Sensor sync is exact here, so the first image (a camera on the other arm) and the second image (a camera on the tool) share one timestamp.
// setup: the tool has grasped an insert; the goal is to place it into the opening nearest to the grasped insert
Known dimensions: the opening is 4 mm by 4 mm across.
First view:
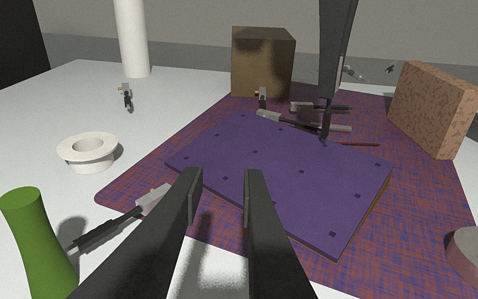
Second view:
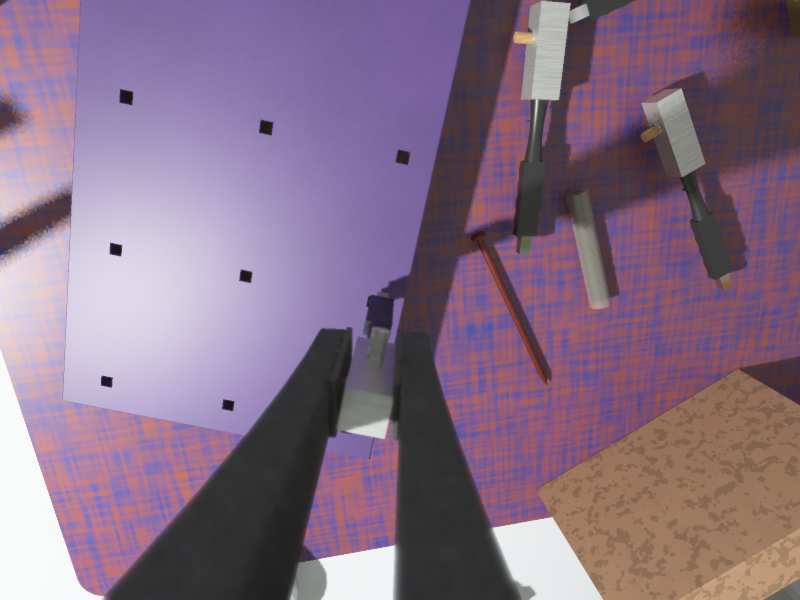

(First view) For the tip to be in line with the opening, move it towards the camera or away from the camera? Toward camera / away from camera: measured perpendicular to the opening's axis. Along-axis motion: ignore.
Towards
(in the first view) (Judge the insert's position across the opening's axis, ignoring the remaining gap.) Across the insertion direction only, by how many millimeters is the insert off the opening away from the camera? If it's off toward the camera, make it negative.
+3.4 mm
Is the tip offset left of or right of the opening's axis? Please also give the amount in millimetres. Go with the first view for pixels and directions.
Left, 1.4 mm
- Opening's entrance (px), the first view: (324, 145)
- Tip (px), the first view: (323, 141)
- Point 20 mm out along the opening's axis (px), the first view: (327, 127)
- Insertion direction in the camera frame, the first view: [0.07, 0.78, 0.62]
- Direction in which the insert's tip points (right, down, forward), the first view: [0.07, 0.78, 0.62]
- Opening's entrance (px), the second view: (373, 302)
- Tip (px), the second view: (382, 297)
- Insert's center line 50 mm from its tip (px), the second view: (373, 354)
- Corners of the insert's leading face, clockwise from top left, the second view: (377, 291), (388, 293), (386, 304), (375, 302)
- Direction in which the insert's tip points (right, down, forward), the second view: [0.01, -0.28, 0.96]
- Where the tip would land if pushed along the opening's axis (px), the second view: (382, 296)
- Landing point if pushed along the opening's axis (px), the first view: (323, 143)
